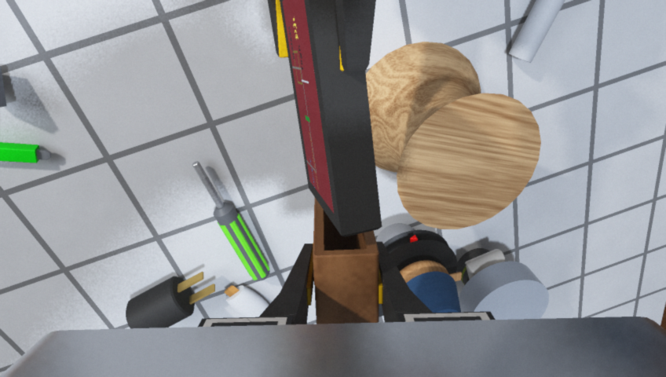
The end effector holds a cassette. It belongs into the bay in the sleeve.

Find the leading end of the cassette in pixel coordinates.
[340, 207]
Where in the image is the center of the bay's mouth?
[341, 216]
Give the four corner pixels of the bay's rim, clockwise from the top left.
[322, 192], [355, 191], [367, 249], [323, 250]
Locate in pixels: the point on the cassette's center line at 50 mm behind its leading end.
[316, 32]
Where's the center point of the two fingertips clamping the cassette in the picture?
[314, 62]
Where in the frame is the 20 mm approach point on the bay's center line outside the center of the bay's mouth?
[340, 155]
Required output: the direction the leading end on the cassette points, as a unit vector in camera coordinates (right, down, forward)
[0.13, 0.94, 0.31]
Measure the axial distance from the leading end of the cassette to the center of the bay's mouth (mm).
6 mm
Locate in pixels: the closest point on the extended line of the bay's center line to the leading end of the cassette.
[341, 200]
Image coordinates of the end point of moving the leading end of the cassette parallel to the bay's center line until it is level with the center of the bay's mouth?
[341, 224]
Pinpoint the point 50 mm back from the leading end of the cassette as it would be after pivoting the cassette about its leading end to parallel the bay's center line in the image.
[335, 30]
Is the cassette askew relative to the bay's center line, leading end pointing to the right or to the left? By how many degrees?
right, 6 deg
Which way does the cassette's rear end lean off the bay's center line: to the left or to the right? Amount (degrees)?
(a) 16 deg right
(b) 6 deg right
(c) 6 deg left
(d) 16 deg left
c
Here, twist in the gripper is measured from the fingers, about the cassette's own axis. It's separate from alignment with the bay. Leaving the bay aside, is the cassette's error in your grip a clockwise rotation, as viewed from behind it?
Yes
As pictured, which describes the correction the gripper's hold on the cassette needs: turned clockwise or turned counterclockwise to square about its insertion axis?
It needs to be turned counterclockwise.
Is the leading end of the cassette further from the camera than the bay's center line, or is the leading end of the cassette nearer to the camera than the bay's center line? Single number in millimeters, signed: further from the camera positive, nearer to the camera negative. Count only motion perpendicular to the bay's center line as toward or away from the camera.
-6
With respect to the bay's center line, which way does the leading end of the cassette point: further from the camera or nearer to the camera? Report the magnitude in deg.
nearer, 2 deg
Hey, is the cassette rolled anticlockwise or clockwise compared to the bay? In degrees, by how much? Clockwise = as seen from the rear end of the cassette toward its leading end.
anticlockwise, 12 deg
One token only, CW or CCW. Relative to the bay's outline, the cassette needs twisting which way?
CW
